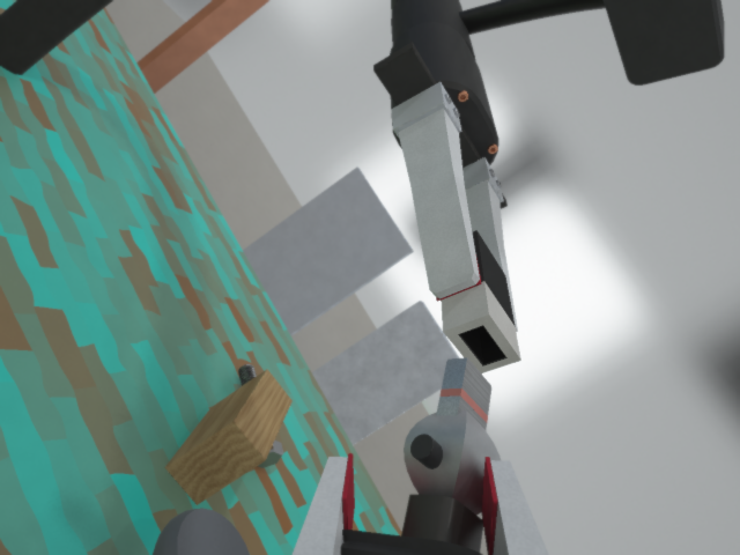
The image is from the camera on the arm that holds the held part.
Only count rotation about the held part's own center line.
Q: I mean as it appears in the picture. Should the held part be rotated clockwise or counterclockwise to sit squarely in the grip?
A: clockwise
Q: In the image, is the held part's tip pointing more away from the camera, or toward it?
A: away
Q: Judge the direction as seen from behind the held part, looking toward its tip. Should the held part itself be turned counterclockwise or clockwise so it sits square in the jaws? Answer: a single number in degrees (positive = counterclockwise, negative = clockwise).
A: -31
